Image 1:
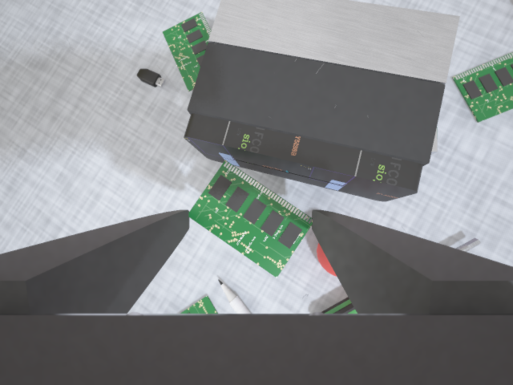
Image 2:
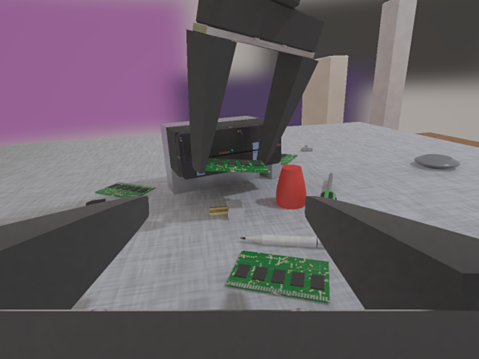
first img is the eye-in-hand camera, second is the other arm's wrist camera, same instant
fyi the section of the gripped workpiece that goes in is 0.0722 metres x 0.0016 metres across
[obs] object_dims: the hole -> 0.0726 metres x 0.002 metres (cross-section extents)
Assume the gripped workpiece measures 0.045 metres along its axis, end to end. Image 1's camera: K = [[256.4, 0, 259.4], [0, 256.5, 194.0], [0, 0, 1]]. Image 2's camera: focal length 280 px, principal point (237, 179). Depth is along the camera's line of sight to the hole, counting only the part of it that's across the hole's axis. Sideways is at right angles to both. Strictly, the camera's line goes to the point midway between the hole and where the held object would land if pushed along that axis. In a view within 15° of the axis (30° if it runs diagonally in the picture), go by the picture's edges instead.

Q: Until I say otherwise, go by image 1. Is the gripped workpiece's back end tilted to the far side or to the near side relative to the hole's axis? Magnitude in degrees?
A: far side, 1 deg
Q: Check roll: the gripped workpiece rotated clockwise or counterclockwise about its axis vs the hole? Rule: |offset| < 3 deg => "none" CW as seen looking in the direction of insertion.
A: clockwise
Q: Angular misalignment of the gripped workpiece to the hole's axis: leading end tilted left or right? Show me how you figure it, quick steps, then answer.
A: Leading end at (269, 189)
30 mm back along its center line: (244, 227)
If it were straight, that would be at (257, 233)
The difference has a component of 14.7 px left
At about 1.51 px/mm, that's 14.7 / 1.51 = 9.7 mm
Its back end leans asin(9.7 / 30) = 19° that way, so its leading end points right
Answer: right
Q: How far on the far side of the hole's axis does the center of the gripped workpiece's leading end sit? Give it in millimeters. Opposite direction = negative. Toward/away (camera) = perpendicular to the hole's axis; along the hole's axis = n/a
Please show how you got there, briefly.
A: Image 1: leading end at (269, 189), hole at (287, 172)
Image 2: leading end at (230, 159), hole at (232, 153)
Let g be the gap along the axis, d the offset away from image 1's camera, and s the offset to the right in image 1
s ≈ -8.3 mm
In image 1 it looks 14.1 mm out along the axis: 0.98 g + 0.21 d + 0.01 s = 14.1
In image 2 it looks 7.5 mm across the axis (down is positive): 0.89 d - 0.45 s = 7.5
Solving: g = 13.6 mm, d = 4.2 mm
Answer: 4.2
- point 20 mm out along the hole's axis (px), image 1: (279, 201)
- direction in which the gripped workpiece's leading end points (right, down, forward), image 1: [0.56, -0.83, 0.05]
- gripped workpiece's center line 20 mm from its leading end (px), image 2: (232, 164)
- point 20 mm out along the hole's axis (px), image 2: (239, 157)
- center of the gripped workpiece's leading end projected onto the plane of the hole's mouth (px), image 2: (226, 157)
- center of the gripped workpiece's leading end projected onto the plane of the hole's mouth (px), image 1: (274, 170)
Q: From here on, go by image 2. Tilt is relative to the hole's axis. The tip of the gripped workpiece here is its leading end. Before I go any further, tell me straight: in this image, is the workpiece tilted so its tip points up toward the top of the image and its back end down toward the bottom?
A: Yes
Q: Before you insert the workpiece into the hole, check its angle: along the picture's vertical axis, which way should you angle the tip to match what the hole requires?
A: Down
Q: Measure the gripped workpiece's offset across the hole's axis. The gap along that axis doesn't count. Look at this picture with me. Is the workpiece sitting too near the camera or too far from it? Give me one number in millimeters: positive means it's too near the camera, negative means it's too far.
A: +5.4 mm
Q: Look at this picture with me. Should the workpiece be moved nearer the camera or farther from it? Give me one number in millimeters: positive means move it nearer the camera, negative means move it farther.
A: -5.4 mm
